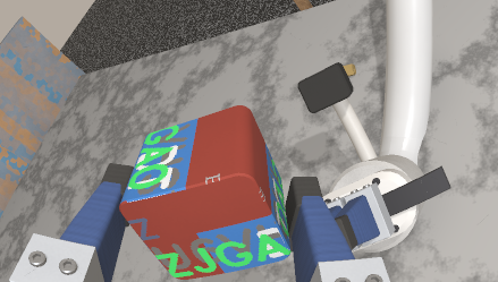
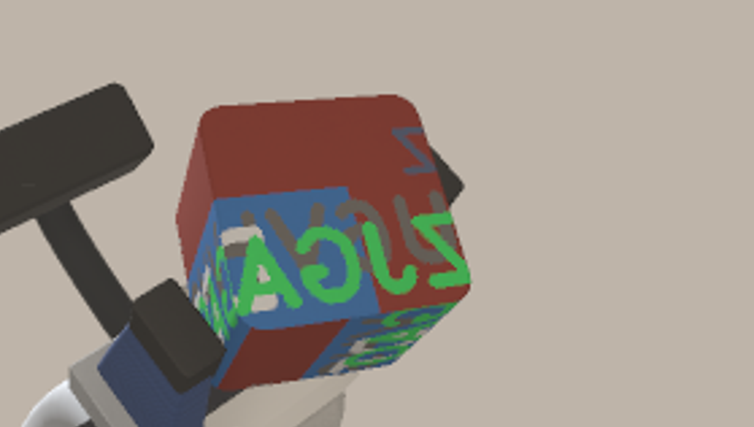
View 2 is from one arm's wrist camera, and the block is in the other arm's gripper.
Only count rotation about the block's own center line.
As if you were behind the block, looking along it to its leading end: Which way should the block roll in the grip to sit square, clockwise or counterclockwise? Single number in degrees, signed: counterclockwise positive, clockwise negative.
-26
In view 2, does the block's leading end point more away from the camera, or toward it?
toward
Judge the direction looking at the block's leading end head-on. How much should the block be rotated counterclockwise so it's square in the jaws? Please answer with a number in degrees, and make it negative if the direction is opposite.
26
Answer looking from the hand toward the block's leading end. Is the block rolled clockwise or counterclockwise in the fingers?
counterclockwise
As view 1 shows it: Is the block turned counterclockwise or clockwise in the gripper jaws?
counterclockwise
